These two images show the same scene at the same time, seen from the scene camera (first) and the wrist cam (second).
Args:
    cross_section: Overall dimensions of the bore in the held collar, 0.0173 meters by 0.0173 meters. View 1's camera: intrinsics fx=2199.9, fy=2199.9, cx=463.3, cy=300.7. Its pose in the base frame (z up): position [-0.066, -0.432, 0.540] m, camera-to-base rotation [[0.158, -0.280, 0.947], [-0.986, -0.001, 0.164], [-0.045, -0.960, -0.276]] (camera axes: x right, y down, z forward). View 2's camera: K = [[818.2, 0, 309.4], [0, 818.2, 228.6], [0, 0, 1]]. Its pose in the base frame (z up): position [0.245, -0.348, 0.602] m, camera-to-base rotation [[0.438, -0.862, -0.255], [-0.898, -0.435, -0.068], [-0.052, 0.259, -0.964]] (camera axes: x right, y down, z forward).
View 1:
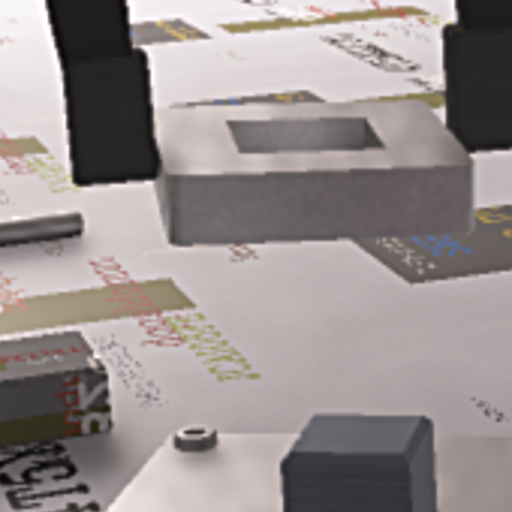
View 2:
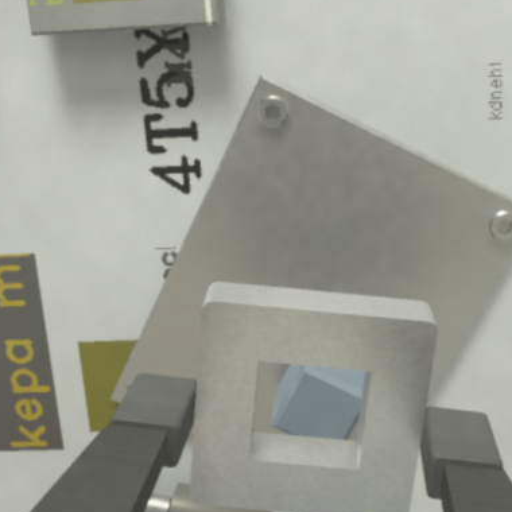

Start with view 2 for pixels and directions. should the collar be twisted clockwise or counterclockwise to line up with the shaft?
clockwise

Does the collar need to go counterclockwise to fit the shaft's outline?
No

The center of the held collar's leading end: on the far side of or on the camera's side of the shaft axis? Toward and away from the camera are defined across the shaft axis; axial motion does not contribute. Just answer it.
camera's side

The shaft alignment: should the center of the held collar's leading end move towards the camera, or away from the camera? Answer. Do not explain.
away

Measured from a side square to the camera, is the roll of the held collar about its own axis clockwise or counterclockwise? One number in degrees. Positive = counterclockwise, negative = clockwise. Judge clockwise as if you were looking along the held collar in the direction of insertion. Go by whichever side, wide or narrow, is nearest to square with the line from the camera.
-5

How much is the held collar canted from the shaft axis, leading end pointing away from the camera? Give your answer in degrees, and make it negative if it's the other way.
-2

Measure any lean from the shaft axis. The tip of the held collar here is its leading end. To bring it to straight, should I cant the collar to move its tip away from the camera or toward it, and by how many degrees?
Tip away from the camera, 2°

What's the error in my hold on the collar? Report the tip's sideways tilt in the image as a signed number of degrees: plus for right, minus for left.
-3°
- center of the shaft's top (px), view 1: (357,433)
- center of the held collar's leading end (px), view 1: (305,201)
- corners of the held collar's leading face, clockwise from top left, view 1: (149,171), (422,162), (476,235), (168,247)
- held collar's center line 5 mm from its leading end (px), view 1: (304,161)
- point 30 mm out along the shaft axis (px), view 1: (342,184)
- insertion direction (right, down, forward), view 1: [0.05, 0.96, 0.28]
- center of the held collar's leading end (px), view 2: (309,390)
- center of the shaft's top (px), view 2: (320,413)
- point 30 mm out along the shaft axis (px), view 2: (312,500)
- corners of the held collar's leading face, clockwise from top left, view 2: (209,280), (431,301), (402,491), (195,473)
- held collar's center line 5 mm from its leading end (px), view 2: (309,405)
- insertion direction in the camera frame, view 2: [0.05, -0.26, 0.96]
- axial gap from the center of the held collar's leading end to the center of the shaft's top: 24 mm
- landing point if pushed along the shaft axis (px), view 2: (316,333)
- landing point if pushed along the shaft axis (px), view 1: (317,392)
